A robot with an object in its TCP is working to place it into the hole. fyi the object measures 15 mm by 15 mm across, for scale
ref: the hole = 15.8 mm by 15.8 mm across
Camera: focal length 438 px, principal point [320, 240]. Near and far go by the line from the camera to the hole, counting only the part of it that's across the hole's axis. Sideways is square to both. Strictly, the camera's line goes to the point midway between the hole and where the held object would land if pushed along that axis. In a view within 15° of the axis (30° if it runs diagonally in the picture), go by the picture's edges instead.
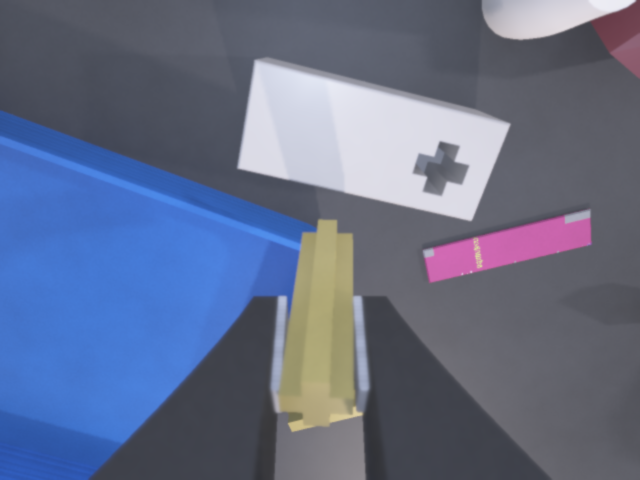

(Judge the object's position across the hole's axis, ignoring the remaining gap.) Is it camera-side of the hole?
No.
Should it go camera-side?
Yes.
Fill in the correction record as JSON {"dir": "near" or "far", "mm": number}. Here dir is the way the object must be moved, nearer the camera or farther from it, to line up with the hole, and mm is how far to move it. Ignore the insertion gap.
{"dir": "near", "mm": 5.4}
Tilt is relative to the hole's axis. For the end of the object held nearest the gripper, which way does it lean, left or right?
left
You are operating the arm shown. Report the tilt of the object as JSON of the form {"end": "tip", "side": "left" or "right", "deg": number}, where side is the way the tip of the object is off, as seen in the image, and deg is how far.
{"end": "tip", "side": "right", "deg": 8}
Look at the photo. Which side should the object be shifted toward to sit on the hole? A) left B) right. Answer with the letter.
B
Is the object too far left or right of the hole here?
left
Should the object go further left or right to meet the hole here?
right
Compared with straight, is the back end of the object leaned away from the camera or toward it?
Away from the camera
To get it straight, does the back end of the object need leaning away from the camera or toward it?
Toward the camera
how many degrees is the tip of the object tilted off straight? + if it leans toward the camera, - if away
+10°
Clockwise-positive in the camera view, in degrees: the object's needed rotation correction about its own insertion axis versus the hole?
13°
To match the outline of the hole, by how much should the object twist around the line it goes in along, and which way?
Clockwise, 13°.
